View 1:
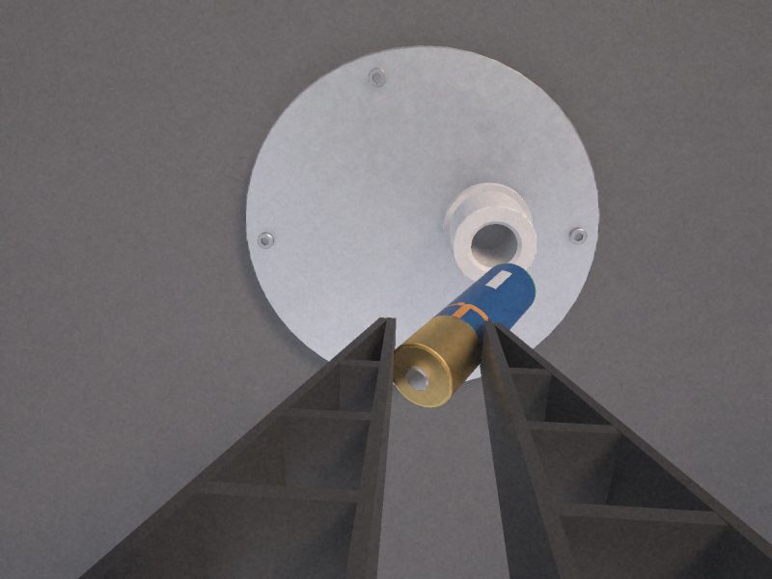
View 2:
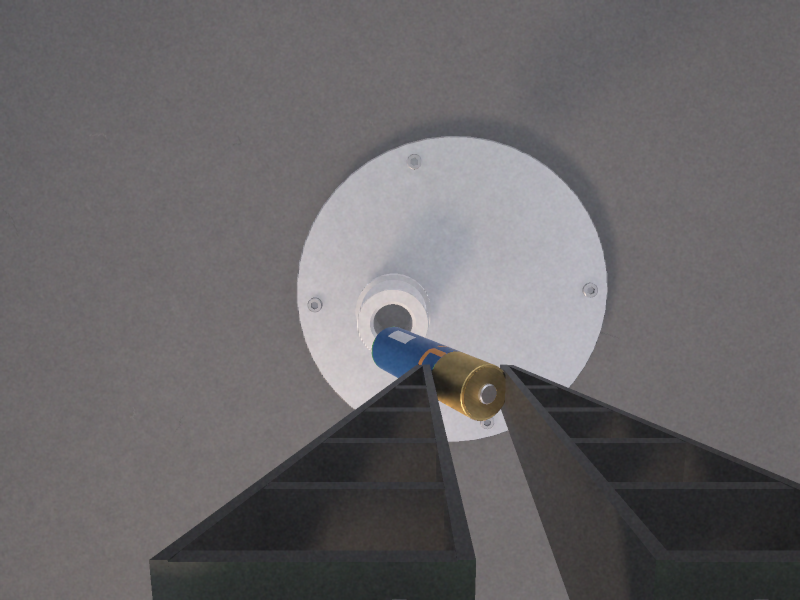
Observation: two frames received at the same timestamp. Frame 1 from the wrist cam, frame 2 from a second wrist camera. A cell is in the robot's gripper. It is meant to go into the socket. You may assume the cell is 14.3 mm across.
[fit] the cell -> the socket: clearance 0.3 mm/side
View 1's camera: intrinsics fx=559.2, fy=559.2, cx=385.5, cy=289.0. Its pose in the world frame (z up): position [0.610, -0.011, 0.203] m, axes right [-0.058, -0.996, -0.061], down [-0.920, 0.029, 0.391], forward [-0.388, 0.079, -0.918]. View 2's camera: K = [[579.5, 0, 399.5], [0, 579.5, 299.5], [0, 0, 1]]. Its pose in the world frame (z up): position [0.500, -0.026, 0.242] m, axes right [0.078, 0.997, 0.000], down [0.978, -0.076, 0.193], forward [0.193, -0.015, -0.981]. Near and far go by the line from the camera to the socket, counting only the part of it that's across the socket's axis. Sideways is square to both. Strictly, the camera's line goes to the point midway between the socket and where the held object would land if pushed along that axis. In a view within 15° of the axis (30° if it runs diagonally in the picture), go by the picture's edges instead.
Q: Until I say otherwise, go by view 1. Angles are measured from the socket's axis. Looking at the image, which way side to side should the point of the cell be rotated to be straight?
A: Left
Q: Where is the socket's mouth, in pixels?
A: (494,247)
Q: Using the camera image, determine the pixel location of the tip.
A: (509,288)
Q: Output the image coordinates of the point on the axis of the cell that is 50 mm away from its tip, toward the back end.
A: (419,376)
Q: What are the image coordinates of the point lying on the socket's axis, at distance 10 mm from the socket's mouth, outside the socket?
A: (498,257)
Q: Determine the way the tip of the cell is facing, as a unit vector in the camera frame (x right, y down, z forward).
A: [0.53, -0.35, 0.78]
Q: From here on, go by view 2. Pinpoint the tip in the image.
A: (391,348)
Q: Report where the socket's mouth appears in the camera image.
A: (392,324)
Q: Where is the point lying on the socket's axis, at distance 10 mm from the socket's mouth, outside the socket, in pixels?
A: (392,330)
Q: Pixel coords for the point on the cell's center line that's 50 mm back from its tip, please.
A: (485,393)
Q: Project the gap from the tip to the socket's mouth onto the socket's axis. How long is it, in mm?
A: 33.4 mm
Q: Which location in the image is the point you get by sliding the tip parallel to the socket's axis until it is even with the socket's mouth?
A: (392,323)
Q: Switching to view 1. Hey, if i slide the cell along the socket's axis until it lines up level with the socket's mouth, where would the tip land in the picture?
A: (495,247)
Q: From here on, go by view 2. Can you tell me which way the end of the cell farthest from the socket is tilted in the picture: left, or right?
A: Right
